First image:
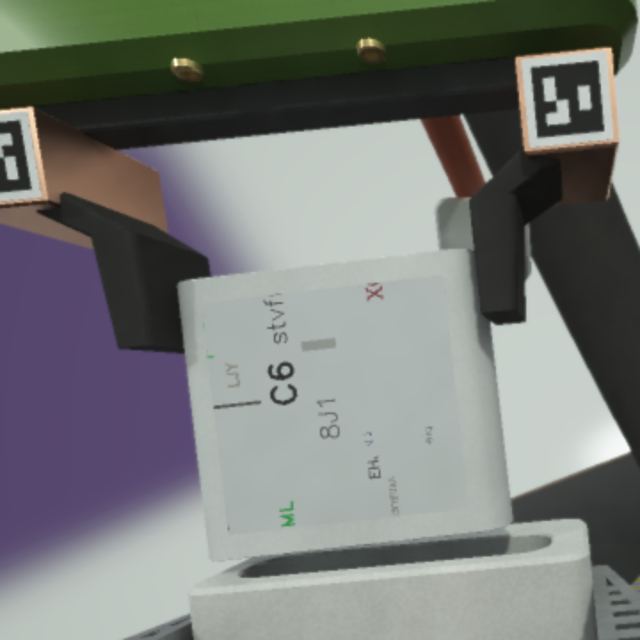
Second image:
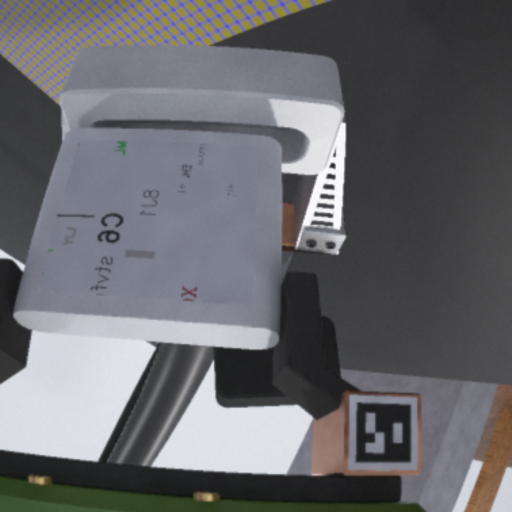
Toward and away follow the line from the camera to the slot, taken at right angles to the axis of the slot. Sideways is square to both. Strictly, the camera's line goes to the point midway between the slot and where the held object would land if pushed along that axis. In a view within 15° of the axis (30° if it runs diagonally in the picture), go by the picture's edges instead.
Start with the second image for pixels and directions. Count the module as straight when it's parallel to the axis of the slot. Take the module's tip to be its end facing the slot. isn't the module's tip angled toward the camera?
no
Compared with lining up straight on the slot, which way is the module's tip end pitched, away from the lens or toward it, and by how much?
Away from the lens, 1.9°
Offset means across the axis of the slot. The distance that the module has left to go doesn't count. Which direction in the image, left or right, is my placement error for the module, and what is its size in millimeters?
Left, 7.4 mm
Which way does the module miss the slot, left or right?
left
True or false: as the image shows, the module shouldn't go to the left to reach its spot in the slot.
True
